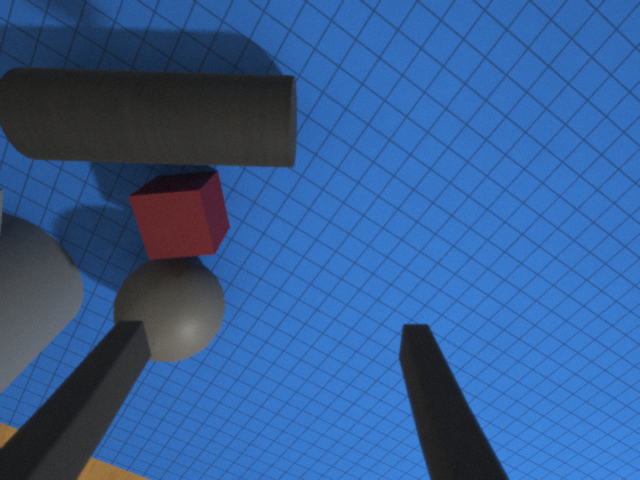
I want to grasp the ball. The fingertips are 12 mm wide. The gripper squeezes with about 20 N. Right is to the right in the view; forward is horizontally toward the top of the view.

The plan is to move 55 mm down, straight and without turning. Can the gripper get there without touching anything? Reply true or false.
true

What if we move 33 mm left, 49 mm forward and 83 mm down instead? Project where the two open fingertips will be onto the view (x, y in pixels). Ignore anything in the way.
(129, 107) and (293, 108)

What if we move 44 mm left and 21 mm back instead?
(11, 394) and (241, 397)

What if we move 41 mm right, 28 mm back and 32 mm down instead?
(308, 340) and (489, 342)

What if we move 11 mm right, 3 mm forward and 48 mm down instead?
(230, 247) and (408, 249)
